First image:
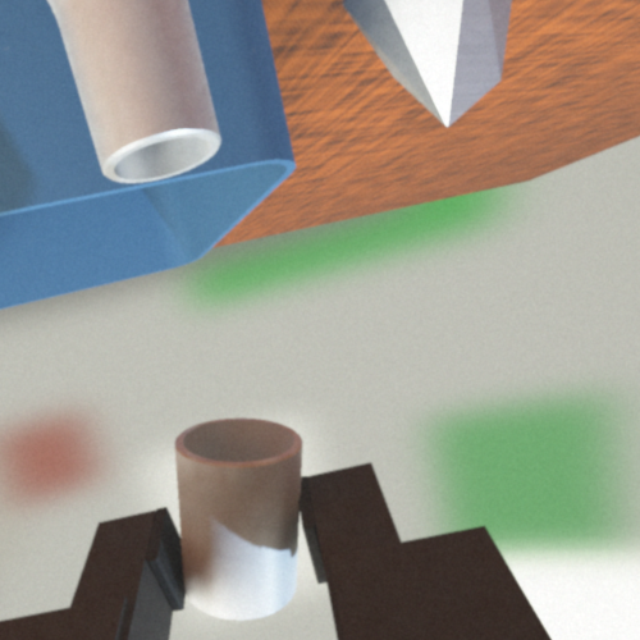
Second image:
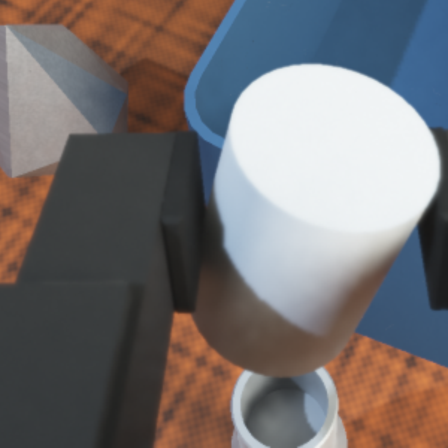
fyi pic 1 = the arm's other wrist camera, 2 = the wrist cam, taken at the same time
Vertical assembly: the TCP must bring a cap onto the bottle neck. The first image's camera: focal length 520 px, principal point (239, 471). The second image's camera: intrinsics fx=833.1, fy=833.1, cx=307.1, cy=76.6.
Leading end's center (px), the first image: (238, 439)
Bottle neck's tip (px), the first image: (162, 160)
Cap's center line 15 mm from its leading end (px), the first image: (239, 515)
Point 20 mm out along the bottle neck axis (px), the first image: (199, 298)
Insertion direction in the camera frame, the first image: [-0.25, -0.93, -0.26]
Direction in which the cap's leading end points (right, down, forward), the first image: [-0.01, -0.90, -0.43]
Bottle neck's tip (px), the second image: (284, 402)
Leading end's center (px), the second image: (273, 294)
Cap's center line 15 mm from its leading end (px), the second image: (301, 226)
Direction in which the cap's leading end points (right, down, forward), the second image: [-0.24, 0.70, 0.68]
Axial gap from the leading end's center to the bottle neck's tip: 43.4 mm
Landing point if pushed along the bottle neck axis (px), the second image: (284, 395)
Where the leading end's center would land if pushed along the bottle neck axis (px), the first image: (164, 162)
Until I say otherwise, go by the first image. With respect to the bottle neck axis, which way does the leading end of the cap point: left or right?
Right
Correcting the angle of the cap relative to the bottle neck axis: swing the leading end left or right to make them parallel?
Left
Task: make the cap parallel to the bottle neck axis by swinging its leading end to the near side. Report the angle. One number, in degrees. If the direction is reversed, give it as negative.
-11
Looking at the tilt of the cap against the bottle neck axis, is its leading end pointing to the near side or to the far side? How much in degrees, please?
11° to the near side
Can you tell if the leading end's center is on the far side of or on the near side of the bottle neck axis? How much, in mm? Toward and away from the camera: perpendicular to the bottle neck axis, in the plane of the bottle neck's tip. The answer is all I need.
1.1 mm to the far side
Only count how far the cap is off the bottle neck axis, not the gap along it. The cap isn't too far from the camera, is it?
Yes, it is.
